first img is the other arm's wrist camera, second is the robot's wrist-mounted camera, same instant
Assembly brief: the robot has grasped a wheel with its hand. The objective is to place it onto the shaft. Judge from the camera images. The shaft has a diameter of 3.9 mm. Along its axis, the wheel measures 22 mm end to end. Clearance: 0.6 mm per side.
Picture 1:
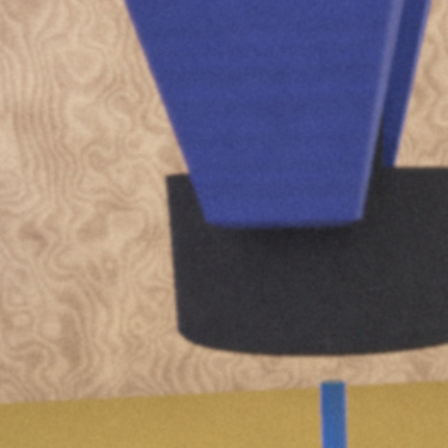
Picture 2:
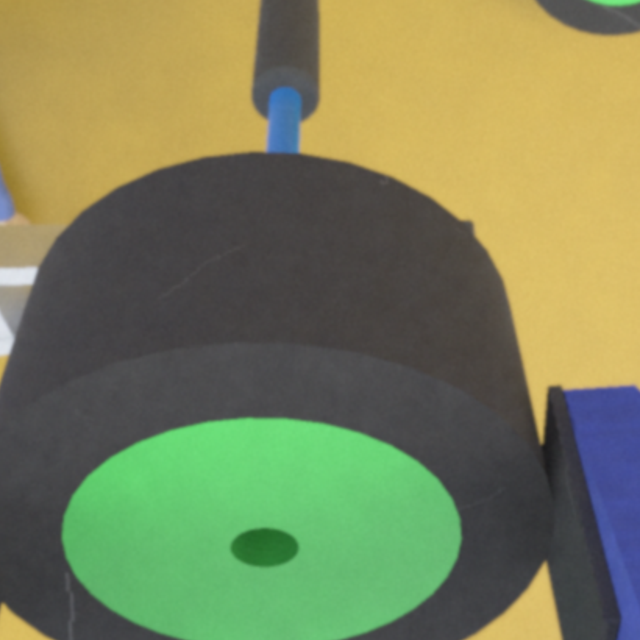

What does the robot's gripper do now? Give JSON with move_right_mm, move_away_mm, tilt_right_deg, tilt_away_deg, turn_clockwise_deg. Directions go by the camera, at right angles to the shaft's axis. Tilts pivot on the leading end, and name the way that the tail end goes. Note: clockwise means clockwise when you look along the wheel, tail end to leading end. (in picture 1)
{"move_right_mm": 0.0, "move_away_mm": 0.0, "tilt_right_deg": 0, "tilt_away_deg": 0, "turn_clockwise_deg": 0}
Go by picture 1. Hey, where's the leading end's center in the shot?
(331, 327)
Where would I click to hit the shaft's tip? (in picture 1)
(332, 381)
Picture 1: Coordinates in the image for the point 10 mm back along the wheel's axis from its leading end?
(329, 258)
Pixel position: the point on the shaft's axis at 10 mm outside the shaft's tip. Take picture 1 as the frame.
(331, 314)
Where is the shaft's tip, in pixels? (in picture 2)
(276, 285)
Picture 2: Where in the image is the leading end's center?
(274, 343)
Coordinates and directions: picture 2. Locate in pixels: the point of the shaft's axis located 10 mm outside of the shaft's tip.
(273, 358)
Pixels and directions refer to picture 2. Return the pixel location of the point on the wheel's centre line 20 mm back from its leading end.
(265, 528)
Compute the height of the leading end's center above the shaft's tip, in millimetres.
8.0 mm
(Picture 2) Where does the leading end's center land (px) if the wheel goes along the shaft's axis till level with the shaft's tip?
(276, 285)
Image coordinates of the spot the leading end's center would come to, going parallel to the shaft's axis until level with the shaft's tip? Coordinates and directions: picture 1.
(332, 381)
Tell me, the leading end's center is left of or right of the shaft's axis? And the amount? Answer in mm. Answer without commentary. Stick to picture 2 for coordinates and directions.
0.0 mm
